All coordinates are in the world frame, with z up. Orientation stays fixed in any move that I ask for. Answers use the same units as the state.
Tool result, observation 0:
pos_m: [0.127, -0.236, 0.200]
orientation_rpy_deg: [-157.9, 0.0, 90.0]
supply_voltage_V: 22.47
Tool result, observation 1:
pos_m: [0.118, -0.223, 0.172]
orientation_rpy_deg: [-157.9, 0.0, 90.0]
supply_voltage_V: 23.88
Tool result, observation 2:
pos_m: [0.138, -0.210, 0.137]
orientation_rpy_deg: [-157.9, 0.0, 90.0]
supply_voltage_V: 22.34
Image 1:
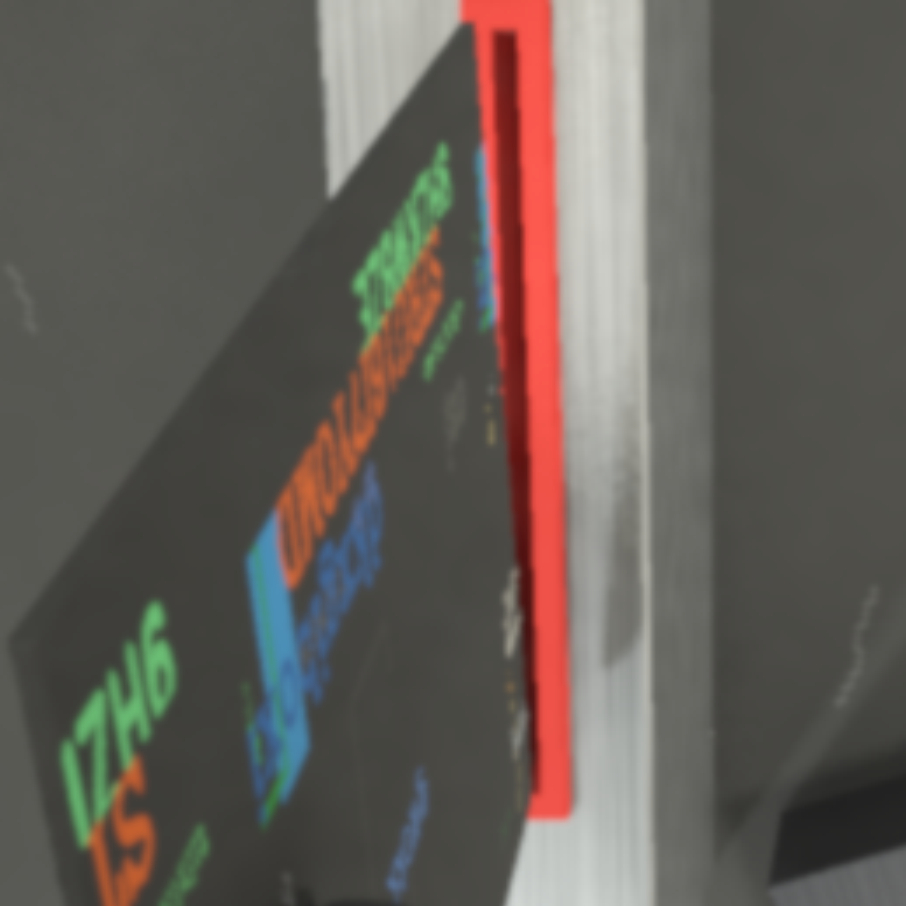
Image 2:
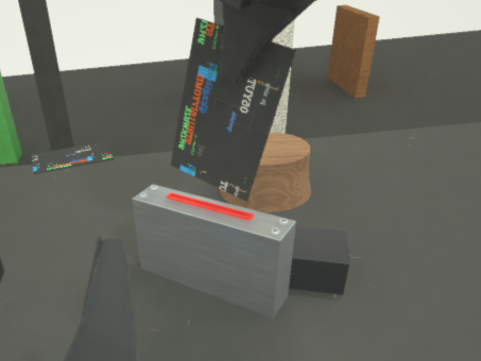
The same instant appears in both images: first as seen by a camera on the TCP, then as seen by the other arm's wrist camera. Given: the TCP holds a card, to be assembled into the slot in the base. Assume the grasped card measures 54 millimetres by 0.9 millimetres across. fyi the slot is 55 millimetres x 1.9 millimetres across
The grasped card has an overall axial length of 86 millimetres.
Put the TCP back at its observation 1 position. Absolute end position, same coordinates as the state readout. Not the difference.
[0.118, -0.223, 0.172]
